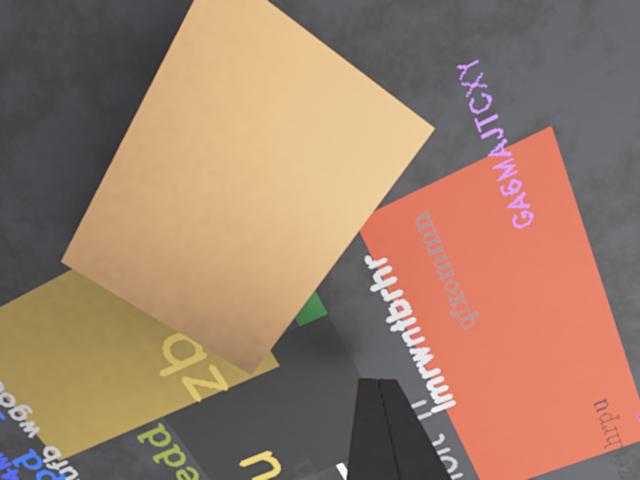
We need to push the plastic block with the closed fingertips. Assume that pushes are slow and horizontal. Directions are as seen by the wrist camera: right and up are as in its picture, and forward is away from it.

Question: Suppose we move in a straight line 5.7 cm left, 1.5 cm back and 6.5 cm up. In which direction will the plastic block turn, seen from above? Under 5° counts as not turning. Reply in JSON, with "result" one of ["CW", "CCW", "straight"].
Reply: {"result": "CW"}
